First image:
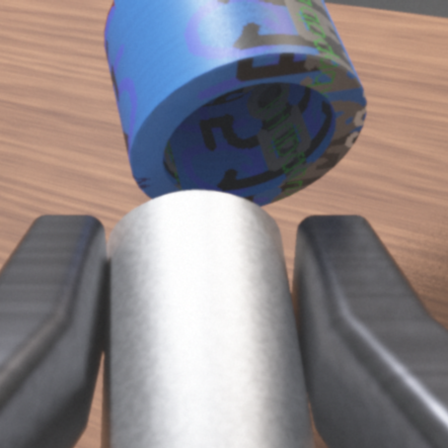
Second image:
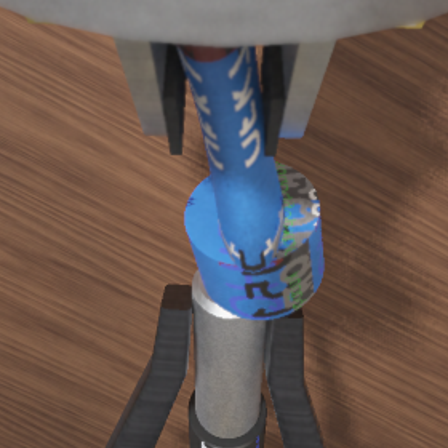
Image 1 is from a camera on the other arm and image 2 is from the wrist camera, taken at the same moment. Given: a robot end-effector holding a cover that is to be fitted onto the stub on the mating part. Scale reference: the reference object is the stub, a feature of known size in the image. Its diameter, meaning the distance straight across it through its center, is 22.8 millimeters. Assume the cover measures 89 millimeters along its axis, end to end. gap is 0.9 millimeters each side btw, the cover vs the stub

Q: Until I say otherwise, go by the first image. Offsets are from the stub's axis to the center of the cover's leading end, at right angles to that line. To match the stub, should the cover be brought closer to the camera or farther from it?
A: Farther
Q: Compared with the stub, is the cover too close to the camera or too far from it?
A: Too close
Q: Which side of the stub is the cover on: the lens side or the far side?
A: the lens side
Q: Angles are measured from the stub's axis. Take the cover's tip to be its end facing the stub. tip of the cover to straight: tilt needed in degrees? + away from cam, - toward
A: -8°
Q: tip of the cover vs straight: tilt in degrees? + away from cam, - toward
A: +8°
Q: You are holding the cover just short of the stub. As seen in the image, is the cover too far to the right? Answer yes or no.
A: Yes
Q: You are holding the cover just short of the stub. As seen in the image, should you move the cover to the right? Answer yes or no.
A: No
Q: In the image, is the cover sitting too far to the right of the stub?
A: Yes
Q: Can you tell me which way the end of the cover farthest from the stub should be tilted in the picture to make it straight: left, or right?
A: Right
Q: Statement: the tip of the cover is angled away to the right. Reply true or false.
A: true
